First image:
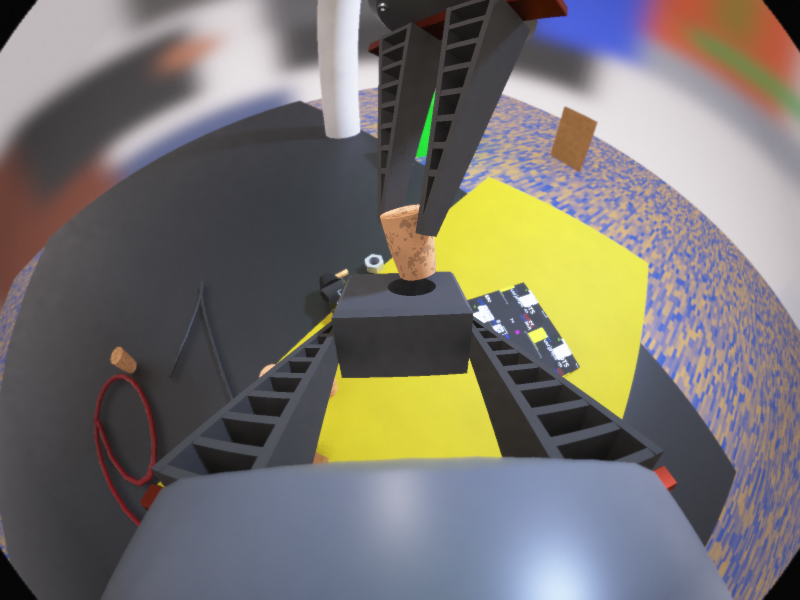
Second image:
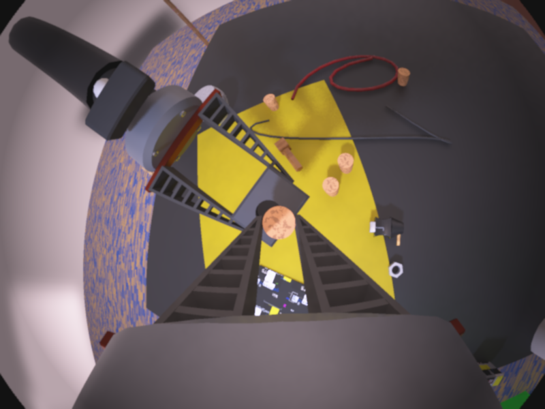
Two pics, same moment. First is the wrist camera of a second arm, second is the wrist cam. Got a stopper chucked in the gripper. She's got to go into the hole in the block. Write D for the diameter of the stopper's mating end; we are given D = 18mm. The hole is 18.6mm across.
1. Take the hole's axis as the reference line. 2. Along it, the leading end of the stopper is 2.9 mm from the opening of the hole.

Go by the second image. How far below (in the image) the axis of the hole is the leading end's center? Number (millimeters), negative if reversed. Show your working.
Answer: Leading end at [274, 223], hole at [268, 213]
Gap along the axis ≈ 2.9 mm
Pushed straight in, it lands at [274, 222]
Its miss has a component of 9.8 px toward the bottom of the picture
Scale that way ≈ 1.39 px/mm
Offset = 9.8 / 1.39 = 7.1 mm
Answer: 7.1
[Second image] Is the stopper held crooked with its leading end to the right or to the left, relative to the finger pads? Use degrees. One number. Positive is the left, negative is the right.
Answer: 7
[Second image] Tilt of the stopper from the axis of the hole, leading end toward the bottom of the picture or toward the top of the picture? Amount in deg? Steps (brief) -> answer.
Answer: Leading end at [274, 223]
20 mm back along its center line: [278, 222]
If it were straight, that would be at [276, 228]
The difference has a component of 5.9 px toward the top of the picture
At about 1.63 px/mm, that's 5.9 / 1.63 = 3.6 mm
Its rear end leans asin(3.6 / 20) = 10° that way, so its leading end points toward the bottom of the picture
Answer: 10° down
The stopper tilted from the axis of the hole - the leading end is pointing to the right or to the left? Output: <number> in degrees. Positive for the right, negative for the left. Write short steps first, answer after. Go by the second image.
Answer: Leading end at [274, 223]
20 mm back along its center line: [278, 222]
If it were straight, that would be at [276, 228]
The difference has a component of 2.1 px to the right
At about 1.66 px/mm, that's 2.1 / 1.66 = 1.3 mm
Its rear end leans asin(1.3 / 20) = 4° that way, so its leading end points to the left
Answer: -4
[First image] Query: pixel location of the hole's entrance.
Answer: [411, 286]
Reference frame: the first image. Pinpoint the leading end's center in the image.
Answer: [417, 271]
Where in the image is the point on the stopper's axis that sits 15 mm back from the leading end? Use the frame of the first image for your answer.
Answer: [410, 237]
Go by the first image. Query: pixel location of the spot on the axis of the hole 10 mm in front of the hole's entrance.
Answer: [411, 261]
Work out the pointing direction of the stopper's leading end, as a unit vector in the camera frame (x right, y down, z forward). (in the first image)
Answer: [0.22, 0.86, 0.47]
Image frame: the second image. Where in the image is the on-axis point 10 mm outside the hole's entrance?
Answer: [268, 214]
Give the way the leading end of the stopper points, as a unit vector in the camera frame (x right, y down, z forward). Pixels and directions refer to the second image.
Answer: [-0.09, 0.11, 0.99]
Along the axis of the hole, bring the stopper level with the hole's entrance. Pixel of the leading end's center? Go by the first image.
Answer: [418, 278]
